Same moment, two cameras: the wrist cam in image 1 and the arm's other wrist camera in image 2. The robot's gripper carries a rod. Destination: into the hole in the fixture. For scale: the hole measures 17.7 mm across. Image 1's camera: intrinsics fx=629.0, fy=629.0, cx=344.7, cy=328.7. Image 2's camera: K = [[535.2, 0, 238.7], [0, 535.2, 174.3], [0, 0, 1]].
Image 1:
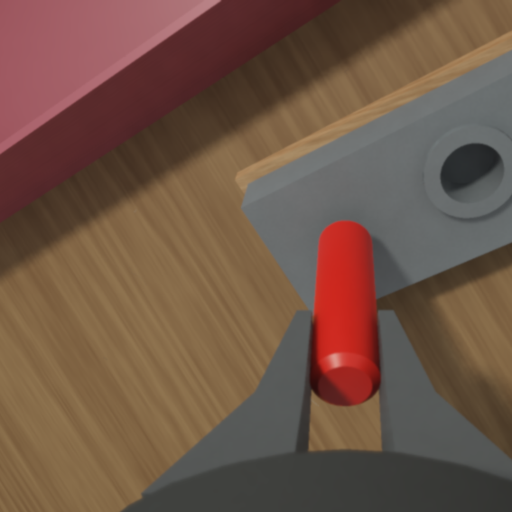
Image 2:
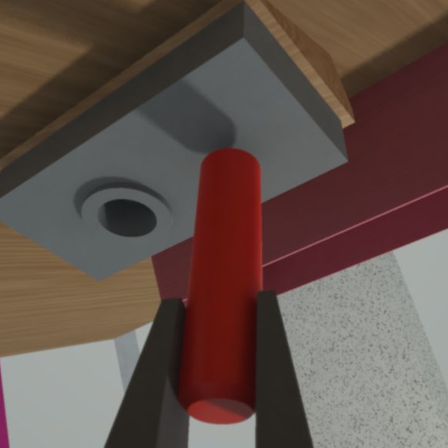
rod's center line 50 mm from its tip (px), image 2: [223, 344]
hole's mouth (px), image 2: [127, 218]
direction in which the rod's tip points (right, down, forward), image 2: [0.02, -0.70, 0.71]
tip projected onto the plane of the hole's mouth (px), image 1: [345, 237]
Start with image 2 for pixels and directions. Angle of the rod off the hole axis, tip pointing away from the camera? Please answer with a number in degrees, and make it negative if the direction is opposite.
1
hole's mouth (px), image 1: [472, 174]
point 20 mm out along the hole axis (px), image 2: [114, 275]
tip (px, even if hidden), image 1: [345, 241]
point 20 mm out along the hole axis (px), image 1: [484, 205]
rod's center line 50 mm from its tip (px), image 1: [345, 348]
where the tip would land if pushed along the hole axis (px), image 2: [231, 158]
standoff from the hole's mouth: 2.6 mm
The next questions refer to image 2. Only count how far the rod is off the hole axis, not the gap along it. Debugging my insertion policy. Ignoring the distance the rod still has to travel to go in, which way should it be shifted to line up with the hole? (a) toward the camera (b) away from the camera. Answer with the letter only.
b
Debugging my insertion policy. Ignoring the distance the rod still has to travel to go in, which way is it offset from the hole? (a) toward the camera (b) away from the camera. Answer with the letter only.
a
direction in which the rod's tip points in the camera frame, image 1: [0.00, -0.60, 0.80]
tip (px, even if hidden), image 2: [230, 165]
